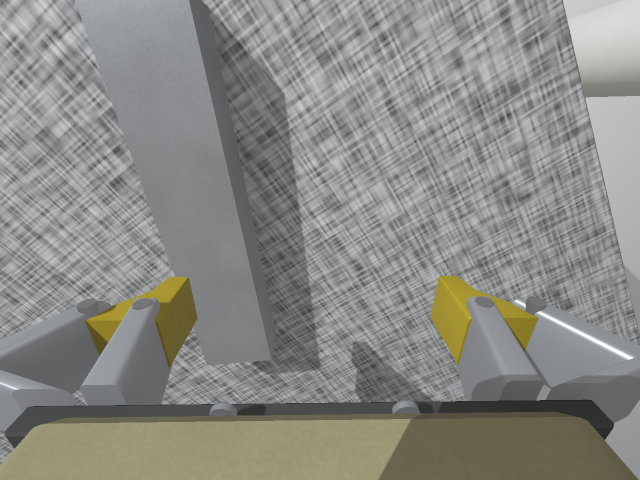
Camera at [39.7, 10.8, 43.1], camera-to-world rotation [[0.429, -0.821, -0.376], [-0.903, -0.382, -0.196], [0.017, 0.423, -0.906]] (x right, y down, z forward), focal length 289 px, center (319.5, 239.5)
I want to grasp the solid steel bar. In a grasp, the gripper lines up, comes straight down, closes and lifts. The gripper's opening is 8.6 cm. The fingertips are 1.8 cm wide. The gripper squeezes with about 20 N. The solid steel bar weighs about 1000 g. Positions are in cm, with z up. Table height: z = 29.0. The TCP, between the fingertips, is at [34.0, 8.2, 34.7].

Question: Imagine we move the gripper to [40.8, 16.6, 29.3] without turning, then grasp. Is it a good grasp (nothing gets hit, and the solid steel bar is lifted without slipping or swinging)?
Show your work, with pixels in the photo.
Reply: Open fingertips: [72, 1] and [301, 4]
Their height above the table: 0.3 cm
Way in: clear.
The fingers overlap it by 1.9 cm from their tips.
Width at the pads: 3.6 cm
Once gripped, the pads press on it head-on.
Weight: about 1000 g
Center of mass: [207, 219], 8.1 cm horizontally from the middle of where it's gripped
That's more twist than the pads can resist.
Answer: No.

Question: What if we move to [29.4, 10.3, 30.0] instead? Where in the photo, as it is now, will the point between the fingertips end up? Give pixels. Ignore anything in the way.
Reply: [242, 297]

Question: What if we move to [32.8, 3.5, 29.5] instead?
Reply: [380, 287]

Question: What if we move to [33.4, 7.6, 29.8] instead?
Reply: [319, 253]

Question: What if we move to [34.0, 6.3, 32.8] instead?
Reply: [353, 286]
